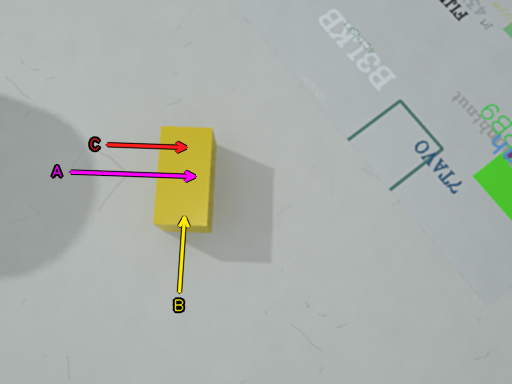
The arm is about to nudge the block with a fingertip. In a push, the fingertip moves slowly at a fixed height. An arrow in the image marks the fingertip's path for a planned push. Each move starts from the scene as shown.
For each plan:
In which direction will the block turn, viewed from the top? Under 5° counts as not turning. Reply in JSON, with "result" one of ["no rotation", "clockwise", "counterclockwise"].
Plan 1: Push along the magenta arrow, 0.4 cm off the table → {"result": "clockwise"}
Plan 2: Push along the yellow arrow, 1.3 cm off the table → {"result": "no rotation"}
